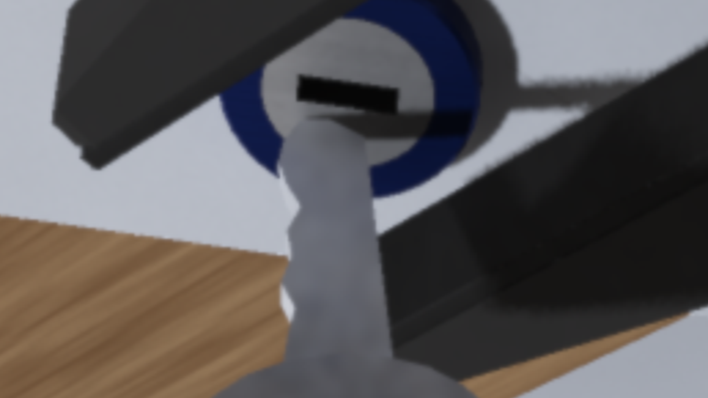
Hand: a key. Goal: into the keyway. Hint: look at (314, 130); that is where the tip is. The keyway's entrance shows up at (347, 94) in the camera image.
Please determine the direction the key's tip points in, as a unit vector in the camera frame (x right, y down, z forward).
[-0.07, -0.60, 0.79]
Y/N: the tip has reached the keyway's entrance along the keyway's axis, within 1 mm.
Yes
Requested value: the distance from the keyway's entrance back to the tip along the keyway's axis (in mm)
0
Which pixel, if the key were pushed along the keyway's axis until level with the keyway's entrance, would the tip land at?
(315, 128)
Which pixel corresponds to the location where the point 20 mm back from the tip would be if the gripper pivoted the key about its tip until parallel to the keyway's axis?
(282, 284)
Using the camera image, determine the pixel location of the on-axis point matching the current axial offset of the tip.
(347, 97)
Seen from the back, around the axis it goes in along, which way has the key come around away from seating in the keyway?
Counterclockwise
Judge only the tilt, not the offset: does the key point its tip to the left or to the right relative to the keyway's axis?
Left
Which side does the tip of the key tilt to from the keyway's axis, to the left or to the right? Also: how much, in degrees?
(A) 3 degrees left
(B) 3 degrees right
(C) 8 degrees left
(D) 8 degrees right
C
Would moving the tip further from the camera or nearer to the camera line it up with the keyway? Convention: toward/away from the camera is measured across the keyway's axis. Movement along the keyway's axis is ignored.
Nearer
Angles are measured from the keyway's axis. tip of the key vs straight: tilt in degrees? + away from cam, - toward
+5°
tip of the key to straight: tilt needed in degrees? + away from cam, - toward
-5°
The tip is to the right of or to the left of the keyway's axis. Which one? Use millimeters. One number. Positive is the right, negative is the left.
-2
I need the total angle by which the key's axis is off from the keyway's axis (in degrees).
10
